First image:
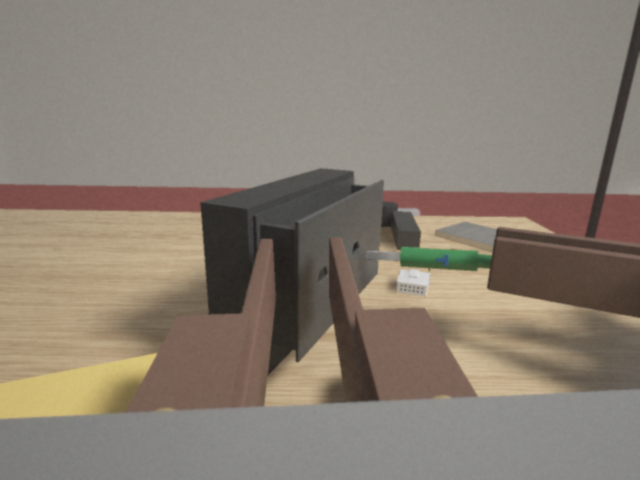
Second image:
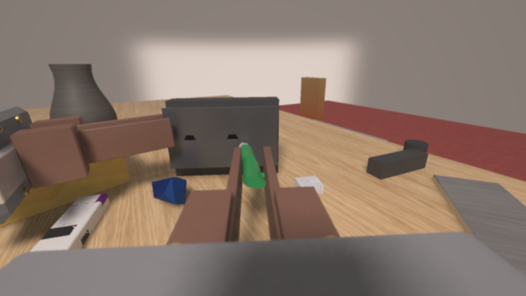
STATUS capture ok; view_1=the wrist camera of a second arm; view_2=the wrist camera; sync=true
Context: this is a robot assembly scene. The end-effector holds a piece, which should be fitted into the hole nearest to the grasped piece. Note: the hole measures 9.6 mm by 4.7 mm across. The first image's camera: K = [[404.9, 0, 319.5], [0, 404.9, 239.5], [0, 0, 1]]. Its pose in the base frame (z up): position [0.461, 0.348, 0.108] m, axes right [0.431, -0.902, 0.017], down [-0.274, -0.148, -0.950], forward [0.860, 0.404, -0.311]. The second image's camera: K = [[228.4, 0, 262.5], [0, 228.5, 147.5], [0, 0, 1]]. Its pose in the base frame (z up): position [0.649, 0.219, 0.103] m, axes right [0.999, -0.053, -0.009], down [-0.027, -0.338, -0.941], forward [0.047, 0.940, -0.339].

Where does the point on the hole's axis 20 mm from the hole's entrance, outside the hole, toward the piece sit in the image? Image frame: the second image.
(230, 144)
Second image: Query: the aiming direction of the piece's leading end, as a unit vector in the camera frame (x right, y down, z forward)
[-0.14, -0.25, 0.96]
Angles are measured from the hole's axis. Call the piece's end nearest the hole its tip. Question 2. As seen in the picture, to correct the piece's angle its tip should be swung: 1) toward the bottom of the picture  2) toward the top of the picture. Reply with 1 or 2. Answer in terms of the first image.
2
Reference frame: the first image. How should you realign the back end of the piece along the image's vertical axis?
Tilt it down
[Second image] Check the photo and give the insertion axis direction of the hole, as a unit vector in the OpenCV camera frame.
[-0.05, -0.34, 0.94]
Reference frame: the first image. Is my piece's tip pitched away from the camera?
No.
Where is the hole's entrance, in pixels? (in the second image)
(232, 137)
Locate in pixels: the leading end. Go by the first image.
(367, 254)
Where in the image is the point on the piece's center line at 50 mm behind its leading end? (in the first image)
(475, 260)
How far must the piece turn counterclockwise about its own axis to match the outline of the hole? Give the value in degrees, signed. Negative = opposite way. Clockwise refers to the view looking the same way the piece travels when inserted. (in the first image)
15
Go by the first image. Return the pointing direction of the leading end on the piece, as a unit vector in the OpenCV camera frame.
[-0.94, -0.04, 0.35]
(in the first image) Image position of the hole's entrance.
(355, 247)
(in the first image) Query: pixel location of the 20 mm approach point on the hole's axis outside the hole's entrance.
(397, 254)
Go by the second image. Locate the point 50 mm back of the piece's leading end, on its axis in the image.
(249, 163)
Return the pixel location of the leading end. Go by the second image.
(244, 145)
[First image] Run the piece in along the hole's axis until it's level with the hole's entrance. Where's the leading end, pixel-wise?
(362, 254)
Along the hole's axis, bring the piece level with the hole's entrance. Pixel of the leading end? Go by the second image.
(244, 144)
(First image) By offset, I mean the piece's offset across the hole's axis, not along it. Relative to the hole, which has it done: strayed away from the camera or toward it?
away
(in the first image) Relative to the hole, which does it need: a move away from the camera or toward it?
toward
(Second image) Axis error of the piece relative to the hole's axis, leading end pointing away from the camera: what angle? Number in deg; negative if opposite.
6
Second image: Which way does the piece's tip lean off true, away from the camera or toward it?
Away
